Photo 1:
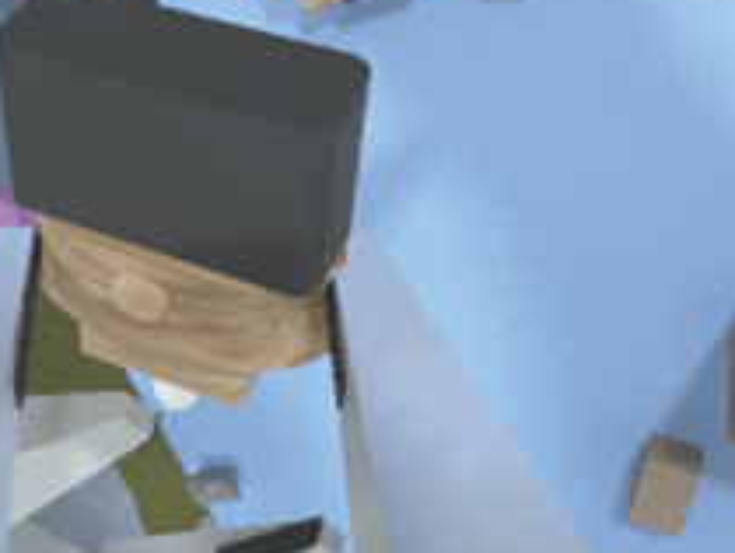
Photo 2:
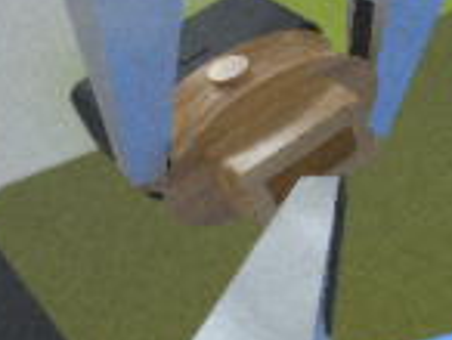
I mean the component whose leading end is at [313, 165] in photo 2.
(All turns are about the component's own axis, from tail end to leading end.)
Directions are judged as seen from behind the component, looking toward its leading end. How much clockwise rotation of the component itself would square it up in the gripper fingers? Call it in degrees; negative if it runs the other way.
-25.8
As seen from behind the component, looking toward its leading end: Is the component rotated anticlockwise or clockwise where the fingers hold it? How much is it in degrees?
clockwise, 25.8 degrees
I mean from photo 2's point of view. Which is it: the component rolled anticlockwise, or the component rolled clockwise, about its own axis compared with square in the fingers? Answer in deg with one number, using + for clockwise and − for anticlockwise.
-25.8
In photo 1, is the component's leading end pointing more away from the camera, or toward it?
away
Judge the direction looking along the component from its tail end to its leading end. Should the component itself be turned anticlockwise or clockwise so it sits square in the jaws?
anticlockwise
